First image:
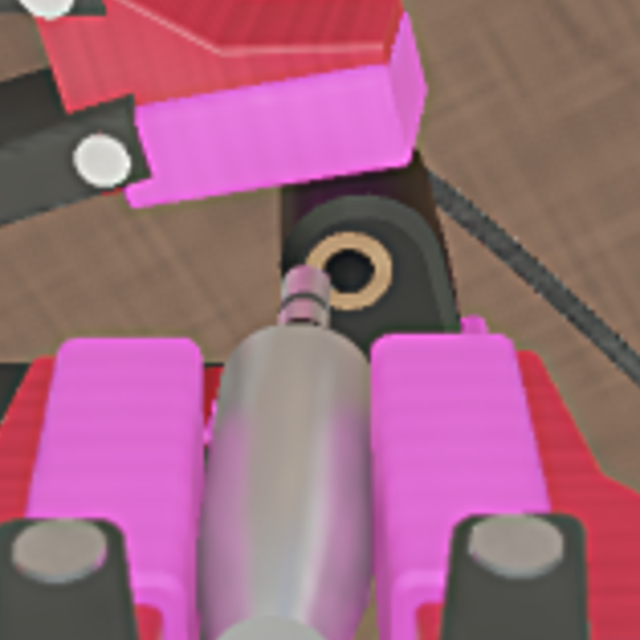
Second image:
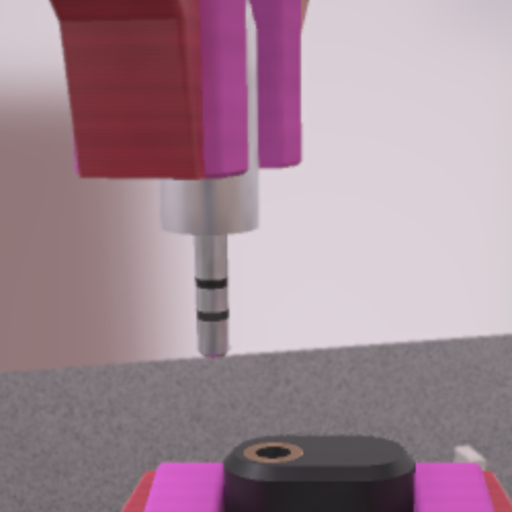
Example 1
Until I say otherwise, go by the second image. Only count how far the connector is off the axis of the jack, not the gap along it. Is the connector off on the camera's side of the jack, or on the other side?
the camera's side

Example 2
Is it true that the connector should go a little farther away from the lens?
Yes

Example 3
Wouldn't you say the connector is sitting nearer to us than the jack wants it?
Yes

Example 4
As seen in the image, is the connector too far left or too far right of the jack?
Too far left

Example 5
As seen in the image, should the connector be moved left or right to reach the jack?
Right

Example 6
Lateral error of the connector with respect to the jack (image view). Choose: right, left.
Left

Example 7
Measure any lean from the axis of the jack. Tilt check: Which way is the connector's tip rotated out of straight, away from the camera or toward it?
The tip is rotated 4° away from the camera.
